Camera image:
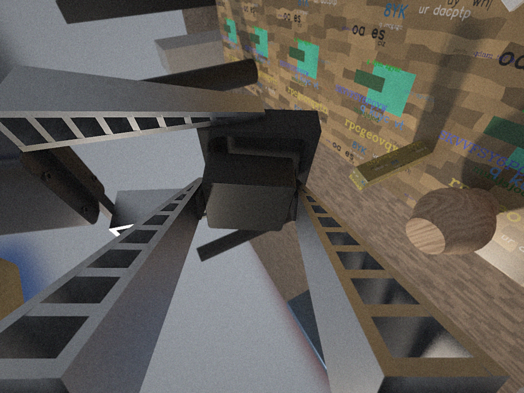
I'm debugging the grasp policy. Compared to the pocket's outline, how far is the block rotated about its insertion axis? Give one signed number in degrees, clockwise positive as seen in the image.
4°
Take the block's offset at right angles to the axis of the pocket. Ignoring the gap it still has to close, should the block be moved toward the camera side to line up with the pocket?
Yes
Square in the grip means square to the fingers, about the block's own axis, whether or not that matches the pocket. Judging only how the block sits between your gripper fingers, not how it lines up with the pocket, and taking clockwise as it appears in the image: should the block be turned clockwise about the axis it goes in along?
No
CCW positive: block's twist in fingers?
-4°
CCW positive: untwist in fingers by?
+4°
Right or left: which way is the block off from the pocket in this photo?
It's off to the left.
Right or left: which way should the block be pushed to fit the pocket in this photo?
It should be pushed to the right.
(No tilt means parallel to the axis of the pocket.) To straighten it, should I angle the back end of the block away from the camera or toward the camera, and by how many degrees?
Away from the camera, 2 degrees
